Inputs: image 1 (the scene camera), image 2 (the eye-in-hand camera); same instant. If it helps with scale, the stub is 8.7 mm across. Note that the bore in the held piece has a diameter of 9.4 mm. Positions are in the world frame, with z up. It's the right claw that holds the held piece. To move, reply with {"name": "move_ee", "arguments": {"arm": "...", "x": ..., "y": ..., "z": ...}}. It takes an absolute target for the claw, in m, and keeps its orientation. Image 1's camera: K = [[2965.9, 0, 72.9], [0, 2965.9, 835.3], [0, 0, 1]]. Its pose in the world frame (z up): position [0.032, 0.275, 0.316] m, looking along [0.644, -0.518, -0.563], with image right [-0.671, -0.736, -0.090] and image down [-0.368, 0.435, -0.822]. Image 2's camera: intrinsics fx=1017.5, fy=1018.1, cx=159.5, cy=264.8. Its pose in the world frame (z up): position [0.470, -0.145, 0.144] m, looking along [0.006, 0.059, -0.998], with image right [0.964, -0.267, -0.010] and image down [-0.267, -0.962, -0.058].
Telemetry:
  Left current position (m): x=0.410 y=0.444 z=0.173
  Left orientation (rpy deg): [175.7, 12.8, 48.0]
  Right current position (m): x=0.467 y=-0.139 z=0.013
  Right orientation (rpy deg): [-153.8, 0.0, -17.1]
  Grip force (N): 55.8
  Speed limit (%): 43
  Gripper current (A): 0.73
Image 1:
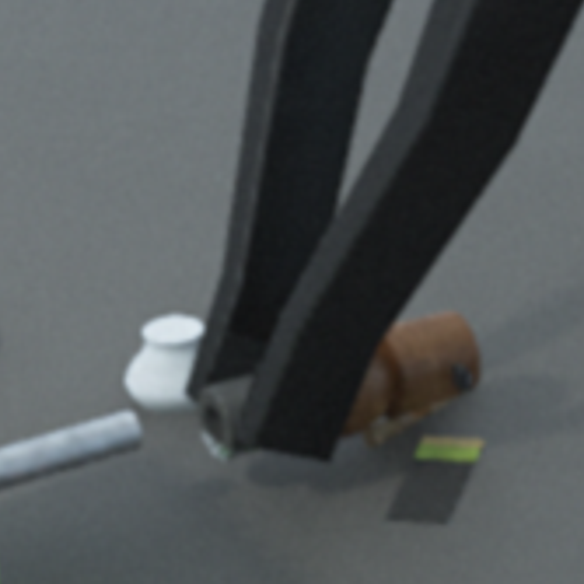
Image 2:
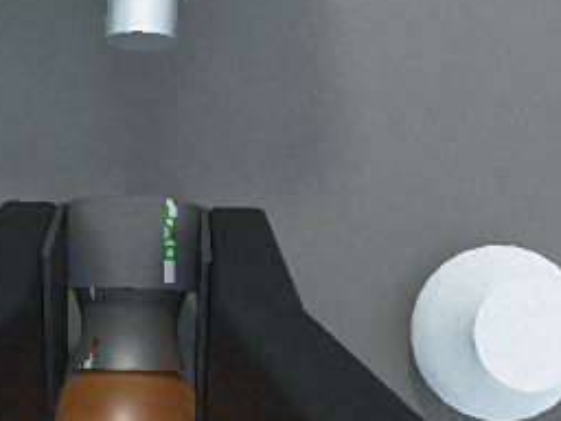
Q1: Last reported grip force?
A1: 55.8 N
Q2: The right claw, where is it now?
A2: x=0.467 y=-0.139 z=0.013
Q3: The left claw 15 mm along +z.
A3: {"name": "move_ee", "arguments": {"arm": "left", "x": 0.410, "y": 0.444, "z": 0.188}}
